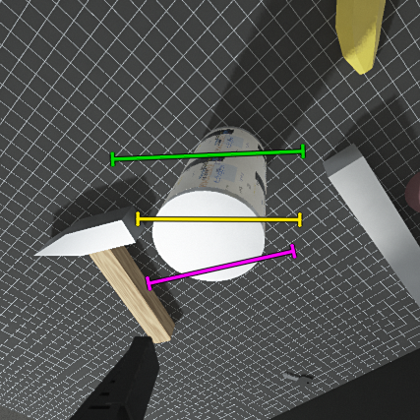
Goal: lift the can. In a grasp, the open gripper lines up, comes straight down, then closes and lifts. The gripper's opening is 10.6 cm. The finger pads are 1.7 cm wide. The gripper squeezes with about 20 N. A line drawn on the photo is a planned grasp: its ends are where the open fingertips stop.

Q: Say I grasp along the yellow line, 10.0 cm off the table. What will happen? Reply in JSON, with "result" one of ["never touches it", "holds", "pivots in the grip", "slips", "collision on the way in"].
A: {"result": "holds"}
